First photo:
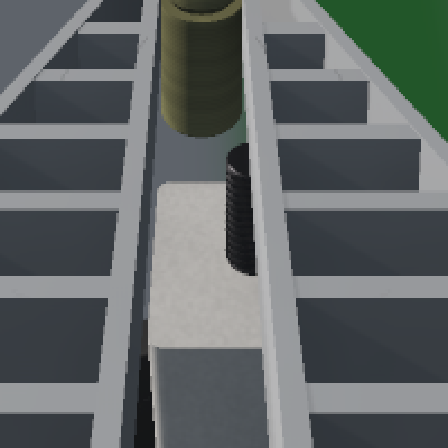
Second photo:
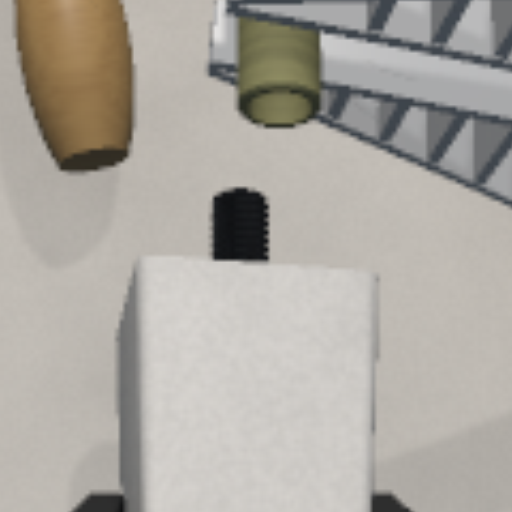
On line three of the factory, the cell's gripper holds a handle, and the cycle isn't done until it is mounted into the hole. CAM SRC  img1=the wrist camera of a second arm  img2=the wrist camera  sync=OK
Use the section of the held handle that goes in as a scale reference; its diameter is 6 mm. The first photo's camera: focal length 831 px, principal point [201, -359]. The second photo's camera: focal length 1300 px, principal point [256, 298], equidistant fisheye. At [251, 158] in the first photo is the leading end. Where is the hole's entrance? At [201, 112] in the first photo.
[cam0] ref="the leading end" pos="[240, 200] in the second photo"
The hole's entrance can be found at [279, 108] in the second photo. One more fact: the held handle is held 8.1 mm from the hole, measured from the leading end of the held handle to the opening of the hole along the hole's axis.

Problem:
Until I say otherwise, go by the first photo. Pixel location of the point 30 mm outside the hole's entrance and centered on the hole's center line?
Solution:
[201, 354]
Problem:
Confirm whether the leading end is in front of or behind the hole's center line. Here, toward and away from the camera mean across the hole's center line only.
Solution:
behind
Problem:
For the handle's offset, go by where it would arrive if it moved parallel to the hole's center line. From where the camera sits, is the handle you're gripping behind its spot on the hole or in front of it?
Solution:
Behind
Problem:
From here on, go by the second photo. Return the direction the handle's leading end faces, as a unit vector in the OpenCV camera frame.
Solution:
[-0.01, -0.92, 0.39]
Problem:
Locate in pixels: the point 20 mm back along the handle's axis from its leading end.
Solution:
[240, 382]
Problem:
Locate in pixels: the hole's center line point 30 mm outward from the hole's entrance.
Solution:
[283, 384]
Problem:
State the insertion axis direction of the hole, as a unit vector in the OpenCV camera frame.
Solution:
[-0.01, -0.92, 0.39]
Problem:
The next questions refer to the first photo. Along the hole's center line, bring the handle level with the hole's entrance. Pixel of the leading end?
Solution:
[251, 94]
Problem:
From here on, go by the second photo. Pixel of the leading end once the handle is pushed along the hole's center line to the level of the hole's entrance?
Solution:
[240, 133]
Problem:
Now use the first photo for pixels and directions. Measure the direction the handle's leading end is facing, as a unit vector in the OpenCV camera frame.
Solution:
[0.00, -0.99, -0.10]
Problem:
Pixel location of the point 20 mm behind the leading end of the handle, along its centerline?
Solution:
[250, 314]
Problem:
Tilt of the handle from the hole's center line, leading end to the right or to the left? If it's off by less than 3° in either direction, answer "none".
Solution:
none
